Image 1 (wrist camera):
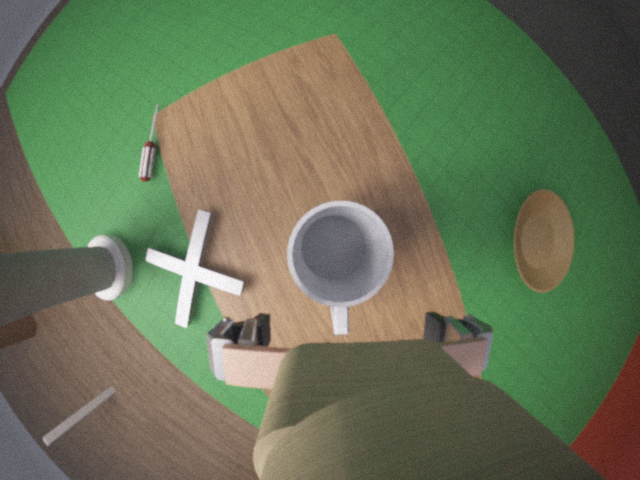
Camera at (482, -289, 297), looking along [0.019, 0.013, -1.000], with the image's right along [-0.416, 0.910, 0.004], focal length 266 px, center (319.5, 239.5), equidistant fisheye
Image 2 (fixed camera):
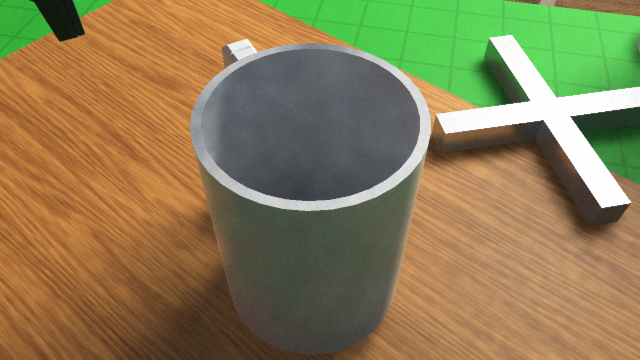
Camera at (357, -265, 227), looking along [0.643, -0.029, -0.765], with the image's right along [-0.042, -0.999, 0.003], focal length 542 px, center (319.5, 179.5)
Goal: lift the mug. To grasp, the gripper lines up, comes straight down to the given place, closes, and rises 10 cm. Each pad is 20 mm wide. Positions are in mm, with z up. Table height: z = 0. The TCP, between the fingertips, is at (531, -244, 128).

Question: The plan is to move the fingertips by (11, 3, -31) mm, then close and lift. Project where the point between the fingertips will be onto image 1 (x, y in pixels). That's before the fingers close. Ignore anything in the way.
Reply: (342, 328)

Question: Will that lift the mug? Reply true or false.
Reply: false

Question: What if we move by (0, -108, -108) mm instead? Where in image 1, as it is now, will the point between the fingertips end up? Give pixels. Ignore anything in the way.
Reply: (246, 251)

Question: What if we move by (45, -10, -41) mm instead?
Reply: (310, 352)

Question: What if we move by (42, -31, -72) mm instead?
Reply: (292, 327)

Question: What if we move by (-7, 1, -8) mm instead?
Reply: (354, 316)

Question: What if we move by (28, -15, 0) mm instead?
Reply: (312, 355)

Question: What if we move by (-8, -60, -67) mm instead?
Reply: (285, 268)

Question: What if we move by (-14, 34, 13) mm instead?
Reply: (408, 333)

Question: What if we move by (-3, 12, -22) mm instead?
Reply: (362, 321)
